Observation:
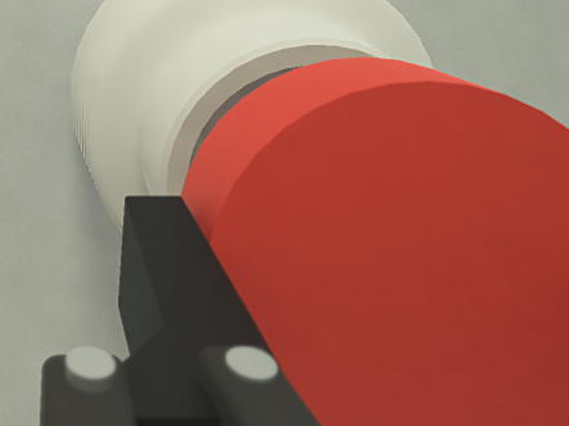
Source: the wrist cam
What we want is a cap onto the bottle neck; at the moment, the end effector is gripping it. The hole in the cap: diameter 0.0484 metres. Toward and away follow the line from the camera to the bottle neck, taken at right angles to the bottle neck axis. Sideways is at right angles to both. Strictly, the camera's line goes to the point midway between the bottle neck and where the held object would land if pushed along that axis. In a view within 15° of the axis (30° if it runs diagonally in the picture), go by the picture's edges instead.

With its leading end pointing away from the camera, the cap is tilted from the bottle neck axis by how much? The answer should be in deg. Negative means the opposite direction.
9
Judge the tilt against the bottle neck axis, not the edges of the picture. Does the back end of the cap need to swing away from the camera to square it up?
Yes
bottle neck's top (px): (307, 180)
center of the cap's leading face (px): (360, 235)
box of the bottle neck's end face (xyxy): [166, 45, 450, 307]
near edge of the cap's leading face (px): (234, 104)
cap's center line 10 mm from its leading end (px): (390, 262)
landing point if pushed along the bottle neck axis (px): (307, 180)
